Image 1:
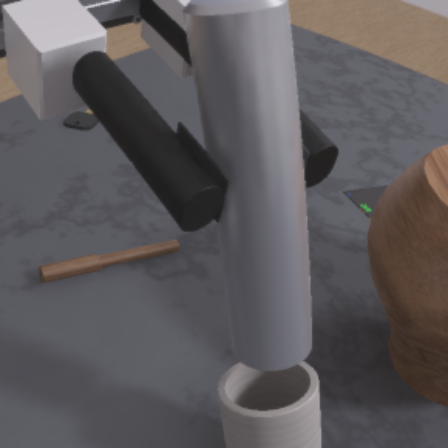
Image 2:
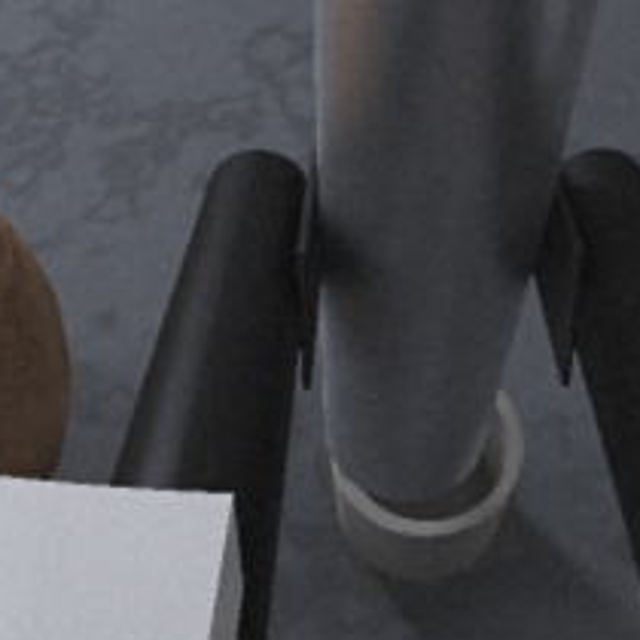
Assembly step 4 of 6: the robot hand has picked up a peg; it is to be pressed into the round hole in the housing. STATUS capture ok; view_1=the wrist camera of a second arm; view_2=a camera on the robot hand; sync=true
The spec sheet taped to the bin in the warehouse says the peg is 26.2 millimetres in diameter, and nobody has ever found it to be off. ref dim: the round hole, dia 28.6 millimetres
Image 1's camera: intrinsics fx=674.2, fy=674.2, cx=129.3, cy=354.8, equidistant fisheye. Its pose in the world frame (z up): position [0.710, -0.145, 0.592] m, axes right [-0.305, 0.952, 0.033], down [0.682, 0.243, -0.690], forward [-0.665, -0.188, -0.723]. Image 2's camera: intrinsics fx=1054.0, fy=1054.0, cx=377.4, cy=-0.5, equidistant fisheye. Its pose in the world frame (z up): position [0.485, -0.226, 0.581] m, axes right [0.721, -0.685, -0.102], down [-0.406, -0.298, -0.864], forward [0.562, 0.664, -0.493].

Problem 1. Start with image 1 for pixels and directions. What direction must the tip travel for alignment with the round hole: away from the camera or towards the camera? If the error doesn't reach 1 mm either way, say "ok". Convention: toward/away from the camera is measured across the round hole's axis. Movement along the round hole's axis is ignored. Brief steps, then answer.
Image 1: tip at (272, 349), round hole at (267, 383)
Image 2: tip at (404, 433), round hole at (427, 444)
Let g be the gap along the axis, d the offset away from image 1's camera, and s the offset to the right in image 1
s ≈ 2.8 mm
In image 1 it looks 10.9 mm out along the axis: 0.8 g + 0.6 d = 10.9
In image 2 it looks 1.3 mm out along the axis: 0.31 g - 0.86 d + 0.39 s = 1.3
Solving: g = 10.9 mm, d = 3.7 mm
Answer: Towards
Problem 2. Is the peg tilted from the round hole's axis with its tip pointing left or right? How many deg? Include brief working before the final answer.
Tip at (272, 349)
50 mm back along its center line: (260, 212)
If it were straight, that would be at (255, 206)
The difference has a component of 4.4 px right
At about 3.47 px/mm, that's 4.4 / 3.47 = 1.3 mm
Its tail end leans asin(1.3 / 50) = 1° that way, so its tip points left
Answer: Left, 1°
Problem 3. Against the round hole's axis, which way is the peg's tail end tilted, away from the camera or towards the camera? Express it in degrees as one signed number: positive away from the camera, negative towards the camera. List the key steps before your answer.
If it were straight, the peg would be seen about 56° from end-on
It's seen about 51° from end-on
Its tail end leans 56 - 51 = 5° towards the camera, so its tip points away from the camera
Answer: -5
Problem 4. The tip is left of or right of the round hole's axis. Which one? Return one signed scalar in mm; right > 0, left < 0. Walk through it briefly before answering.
Tip at (272, 349), round hole at (267, 383)
Gap along the axis ≈ 10.8 mm
Pushed straight in, it lands at (275, 375)
Its miss has a component of 8.4 px right
Scale that way ≈ 2.99 px/mm
Offset = 8.4 / 2.99 = 2.8 mm
Answer: 2.8
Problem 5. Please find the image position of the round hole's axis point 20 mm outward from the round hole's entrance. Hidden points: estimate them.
(261, 332)
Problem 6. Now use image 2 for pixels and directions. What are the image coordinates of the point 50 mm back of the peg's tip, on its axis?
(424, 273)
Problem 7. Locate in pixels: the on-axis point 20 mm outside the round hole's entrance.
(433, 405)
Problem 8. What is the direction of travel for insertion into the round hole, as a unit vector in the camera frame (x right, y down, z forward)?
[0.00, 0.67, 0.74]
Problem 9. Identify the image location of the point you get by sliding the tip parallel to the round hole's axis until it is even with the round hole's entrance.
(403, 452)
